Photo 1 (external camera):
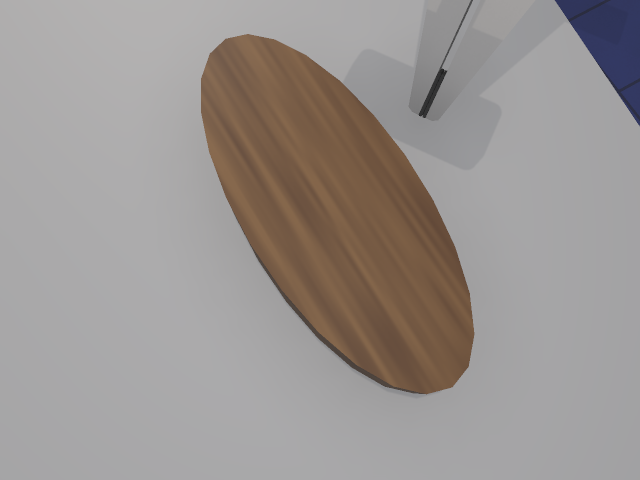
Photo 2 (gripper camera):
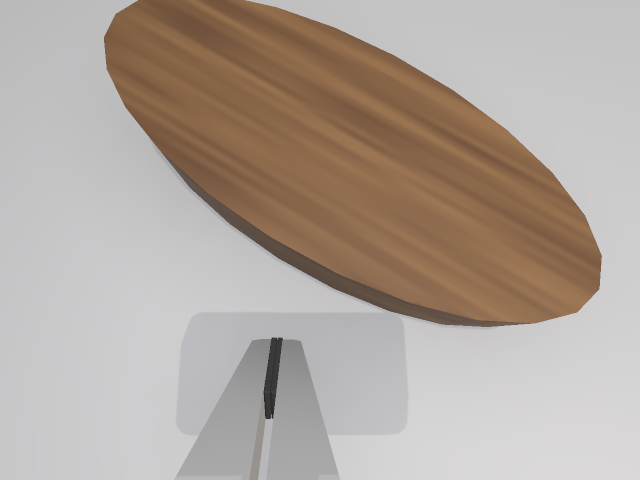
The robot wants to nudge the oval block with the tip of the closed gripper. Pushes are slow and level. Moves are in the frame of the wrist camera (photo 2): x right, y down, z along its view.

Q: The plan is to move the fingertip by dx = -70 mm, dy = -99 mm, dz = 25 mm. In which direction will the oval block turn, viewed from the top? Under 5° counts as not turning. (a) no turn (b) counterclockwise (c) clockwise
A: a

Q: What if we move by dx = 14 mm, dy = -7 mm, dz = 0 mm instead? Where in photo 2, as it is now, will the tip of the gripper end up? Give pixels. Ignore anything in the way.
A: (326, 327)
